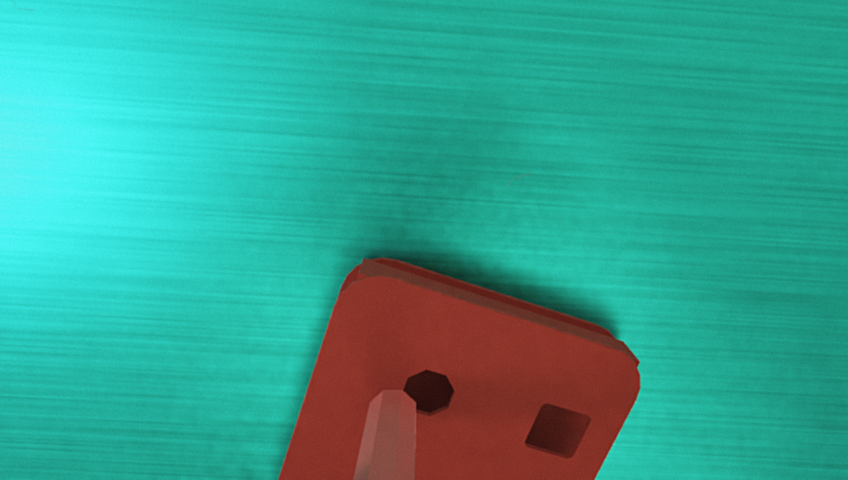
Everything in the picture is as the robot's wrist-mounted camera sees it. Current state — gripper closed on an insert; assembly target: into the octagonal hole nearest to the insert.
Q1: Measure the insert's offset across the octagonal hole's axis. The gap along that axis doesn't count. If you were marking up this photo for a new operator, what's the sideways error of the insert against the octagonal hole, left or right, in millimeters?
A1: Left, 9.5 mm

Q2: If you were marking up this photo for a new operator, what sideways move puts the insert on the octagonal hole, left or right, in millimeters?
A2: Right, 9.5 mm

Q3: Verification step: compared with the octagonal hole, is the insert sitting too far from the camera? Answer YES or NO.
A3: YES

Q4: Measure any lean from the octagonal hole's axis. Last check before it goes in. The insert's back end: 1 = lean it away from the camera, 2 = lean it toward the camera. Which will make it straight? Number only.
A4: 1
